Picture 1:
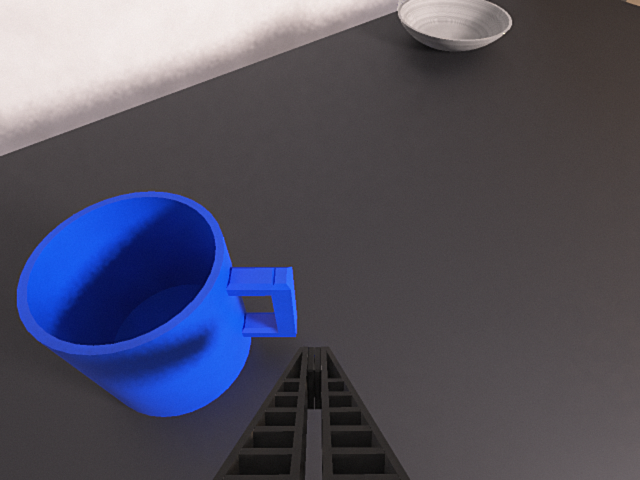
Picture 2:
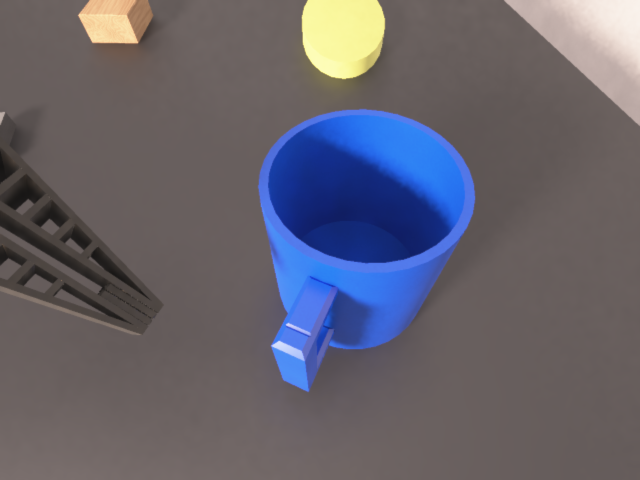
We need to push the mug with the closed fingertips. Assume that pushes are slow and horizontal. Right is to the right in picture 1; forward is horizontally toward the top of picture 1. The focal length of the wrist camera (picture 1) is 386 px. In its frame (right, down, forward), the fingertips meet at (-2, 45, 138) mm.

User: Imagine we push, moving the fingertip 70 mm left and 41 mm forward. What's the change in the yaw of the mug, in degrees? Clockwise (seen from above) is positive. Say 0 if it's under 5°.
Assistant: 0
